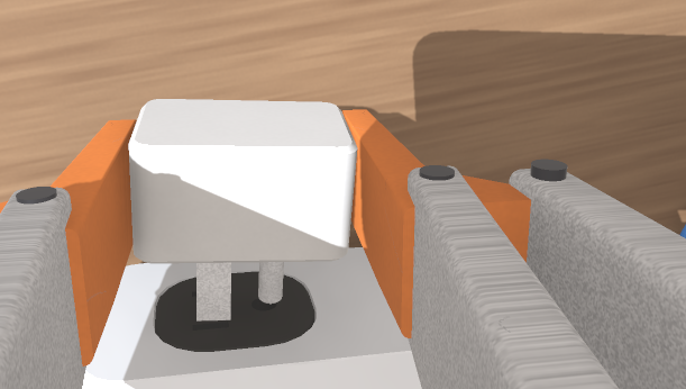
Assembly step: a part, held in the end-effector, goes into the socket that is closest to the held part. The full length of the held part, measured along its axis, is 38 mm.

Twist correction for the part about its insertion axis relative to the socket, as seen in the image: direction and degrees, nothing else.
counterclockwise 3.7°

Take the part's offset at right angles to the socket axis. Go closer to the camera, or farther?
Farther.

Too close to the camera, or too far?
Too close.

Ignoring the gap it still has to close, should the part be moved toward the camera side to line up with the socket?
No

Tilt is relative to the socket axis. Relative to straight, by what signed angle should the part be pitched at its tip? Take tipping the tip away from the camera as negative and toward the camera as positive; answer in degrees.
+5.8°

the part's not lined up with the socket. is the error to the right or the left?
to the right

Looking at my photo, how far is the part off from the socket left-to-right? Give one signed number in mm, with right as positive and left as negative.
+1.1 mm

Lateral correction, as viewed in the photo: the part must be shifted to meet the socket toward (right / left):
Left

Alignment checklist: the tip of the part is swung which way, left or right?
left
